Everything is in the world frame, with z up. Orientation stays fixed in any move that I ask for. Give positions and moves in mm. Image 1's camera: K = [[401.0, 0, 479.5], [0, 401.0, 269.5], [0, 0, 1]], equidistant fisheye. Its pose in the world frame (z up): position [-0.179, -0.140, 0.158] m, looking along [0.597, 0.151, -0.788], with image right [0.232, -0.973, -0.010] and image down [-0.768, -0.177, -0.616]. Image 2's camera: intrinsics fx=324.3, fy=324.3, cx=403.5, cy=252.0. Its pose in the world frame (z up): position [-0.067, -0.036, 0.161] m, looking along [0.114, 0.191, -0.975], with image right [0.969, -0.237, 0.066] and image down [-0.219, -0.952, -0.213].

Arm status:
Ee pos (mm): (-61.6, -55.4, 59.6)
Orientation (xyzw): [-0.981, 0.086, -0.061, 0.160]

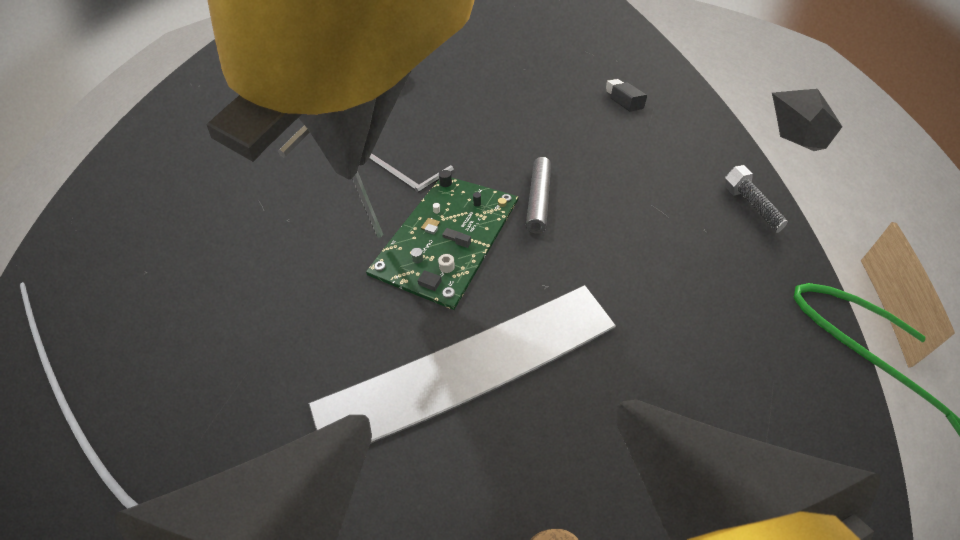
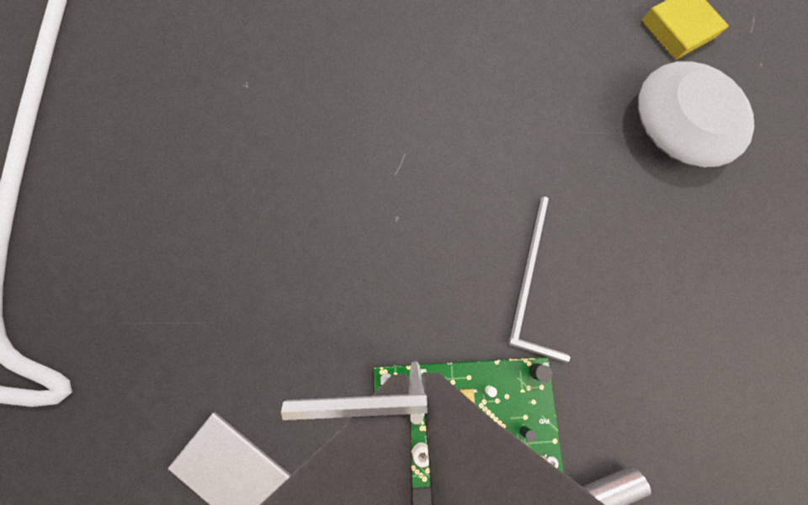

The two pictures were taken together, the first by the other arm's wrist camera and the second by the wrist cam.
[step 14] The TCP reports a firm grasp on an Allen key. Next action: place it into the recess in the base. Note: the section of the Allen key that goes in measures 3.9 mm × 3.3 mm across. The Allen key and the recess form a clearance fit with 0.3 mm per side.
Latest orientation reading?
[-0.981, 0.086, -0.061, 0.160]
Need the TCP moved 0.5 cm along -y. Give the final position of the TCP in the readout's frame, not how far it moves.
(-61.6, -60.4, 59.6)
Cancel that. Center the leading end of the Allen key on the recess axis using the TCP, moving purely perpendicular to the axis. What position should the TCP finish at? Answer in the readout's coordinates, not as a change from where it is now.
(-67.2, -92.5, 59.6)
